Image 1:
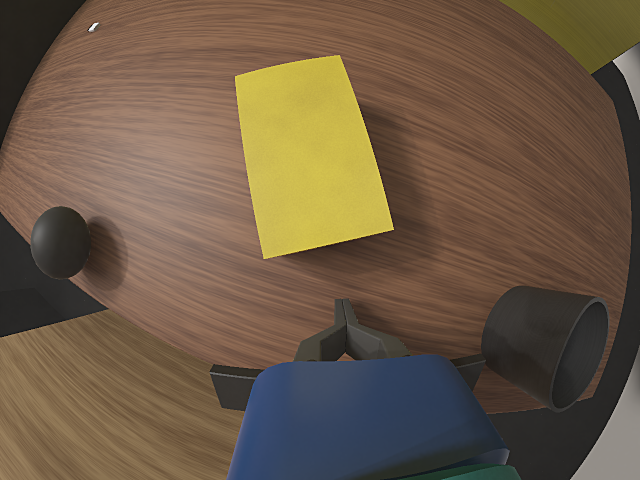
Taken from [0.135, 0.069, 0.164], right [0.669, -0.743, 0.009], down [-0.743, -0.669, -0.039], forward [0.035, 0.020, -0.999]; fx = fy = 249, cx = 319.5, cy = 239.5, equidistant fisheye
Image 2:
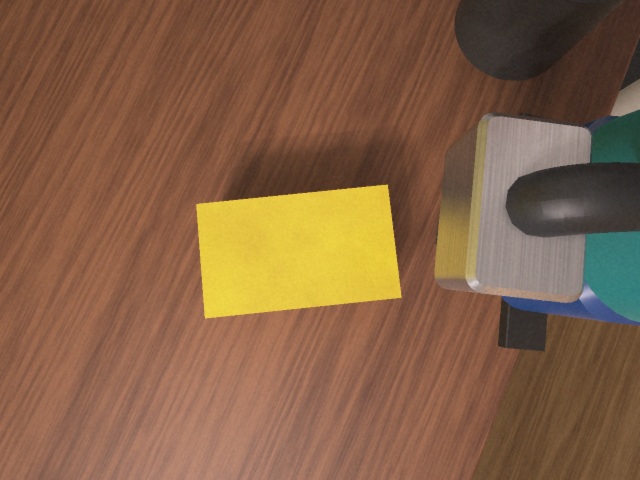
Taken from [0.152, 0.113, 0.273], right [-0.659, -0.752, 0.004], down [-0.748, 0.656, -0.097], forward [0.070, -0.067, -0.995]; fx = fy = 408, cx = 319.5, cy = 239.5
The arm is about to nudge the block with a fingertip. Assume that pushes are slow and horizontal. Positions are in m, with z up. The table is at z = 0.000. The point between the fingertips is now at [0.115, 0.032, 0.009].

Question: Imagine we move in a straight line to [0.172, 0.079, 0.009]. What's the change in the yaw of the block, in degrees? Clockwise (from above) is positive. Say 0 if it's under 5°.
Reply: -15

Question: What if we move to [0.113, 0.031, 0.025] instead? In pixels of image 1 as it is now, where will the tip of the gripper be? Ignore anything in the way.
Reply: [341, 322]

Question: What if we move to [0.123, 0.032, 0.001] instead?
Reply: [348, 301]

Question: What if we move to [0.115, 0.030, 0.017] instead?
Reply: [344, 317]

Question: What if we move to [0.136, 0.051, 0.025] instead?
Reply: [342, 269]
